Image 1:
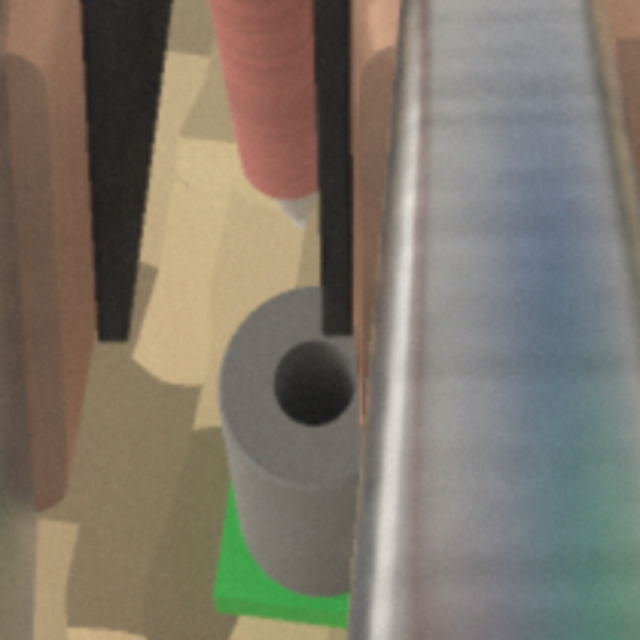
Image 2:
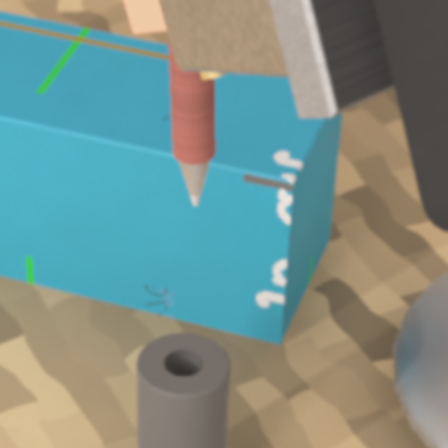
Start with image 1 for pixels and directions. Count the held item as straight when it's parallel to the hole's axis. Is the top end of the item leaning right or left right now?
Left

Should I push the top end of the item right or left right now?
Right

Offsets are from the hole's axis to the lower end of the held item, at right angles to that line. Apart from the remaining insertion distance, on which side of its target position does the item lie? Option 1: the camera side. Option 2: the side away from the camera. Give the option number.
1

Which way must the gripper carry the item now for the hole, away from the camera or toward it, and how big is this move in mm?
Away from the camera, 2.8 mm.
